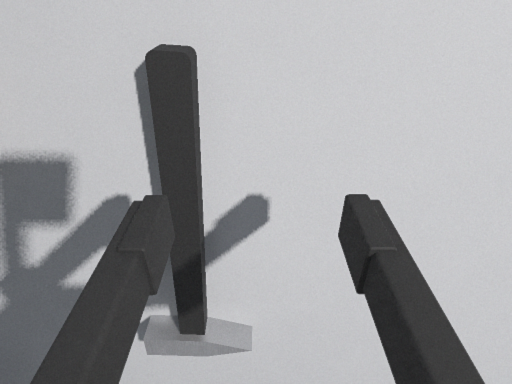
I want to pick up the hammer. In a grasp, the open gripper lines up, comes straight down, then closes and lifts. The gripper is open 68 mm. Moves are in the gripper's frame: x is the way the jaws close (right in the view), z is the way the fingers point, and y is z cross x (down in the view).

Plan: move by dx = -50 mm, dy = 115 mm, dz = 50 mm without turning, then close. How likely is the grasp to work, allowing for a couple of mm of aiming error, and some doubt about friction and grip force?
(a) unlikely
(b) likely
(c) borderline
b

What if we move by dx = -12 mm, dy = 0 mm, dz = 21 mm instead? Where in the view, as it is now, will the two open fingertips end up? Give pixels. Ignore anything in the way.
[154, 188] and [303, 188]

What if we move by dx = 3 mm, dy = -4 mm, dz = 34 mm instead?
[192, 166] and [332, 165]

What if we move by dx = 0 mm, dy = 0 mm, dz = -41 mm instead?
[140, 304] and [373, 303]

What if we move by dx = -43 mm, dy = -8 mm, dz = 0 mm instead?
[56, 200] and [231, 199]

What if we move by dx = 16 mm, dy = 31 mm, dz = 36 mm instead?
[223, 219] and [346, 219]

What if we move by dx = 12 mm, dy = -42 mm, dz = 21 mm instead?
[197, 97] and [374, 96]

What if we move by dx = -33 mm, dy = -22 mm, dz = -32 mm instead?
[13, 227] and [258, 226]
